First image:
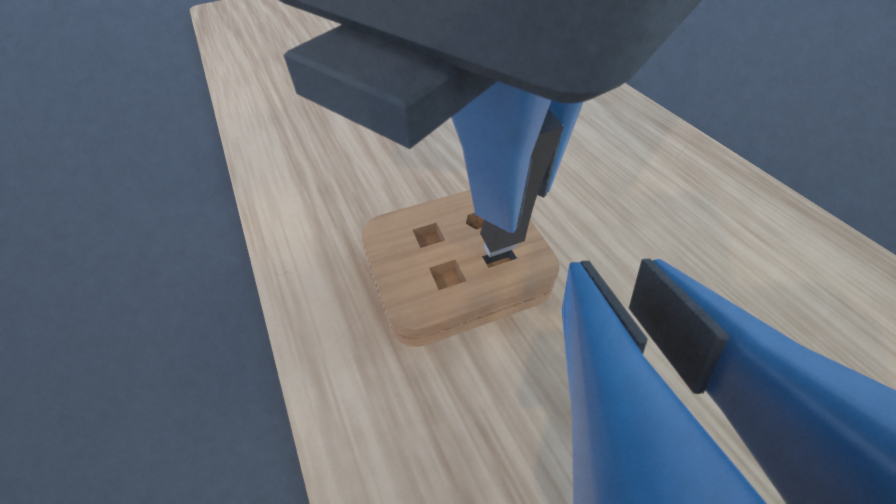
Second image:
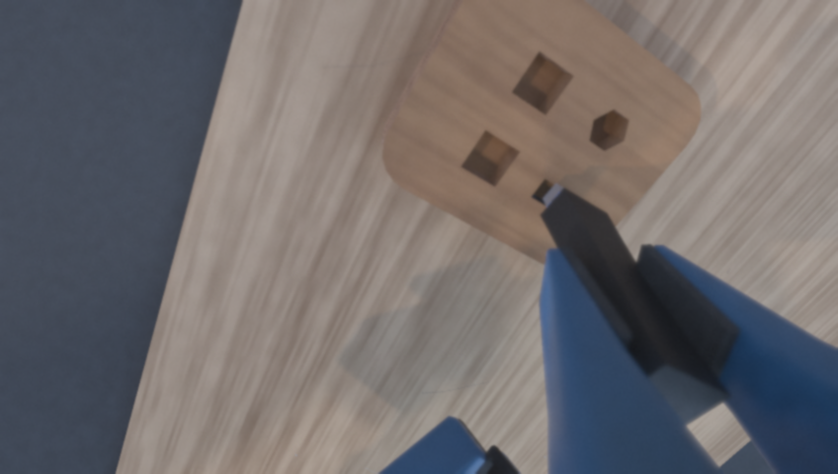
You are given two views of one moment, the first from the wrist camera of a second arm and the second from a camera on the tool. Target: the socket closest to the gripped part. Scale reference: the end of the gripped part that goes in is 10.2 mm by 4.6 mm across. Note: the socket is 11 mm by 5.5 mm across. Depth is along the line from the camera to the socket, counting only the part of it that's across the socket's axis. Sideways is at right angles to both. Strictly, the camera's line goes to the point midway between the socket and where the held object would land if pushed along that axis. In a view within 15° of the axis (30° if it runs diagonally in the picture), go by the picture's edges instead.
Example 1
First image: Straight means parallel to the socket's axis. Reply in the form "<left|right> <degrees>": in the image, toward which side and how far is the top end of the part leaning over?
right 4

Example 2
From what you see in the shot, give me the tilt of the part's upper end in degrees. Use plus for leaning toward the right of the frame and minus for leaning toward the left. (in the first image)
4°

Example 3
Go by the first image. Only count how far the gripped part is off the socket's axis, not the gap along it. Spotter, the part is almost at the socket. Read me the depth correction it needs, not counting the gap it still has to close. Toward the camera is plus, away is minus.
+1.5 mm

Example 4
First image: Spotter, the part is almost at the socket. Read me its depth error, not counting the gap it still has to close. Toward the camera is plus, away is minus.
-1.5 mm

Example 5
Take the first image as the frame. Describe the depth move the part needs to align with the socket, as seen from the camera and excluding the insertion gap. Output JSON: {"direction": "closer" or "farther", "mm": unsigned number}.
{"direction": "closer", "mm": 1.5}

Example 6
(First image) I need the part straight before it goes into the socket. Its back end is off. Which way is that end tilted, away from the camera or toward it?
Toward the camera.

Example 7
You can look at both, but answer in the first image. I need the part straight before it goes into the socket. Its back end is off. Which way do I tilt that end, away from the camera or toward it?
Away from the camera.

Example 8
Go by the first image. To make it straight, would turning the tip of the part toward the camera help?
Yes

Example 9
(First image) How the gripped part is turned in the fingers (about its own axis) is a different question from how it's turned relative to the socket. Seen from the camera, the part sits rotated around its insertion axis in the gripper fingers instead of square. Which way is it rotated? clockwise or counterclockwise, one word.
clockwise

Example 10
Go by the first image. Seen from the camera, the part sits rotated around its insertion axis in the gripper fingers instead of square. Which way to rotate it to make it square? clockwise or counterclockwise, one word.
counterclockwise

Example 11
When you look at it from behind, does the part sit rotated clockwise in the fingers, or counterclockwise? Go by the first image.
clockwise
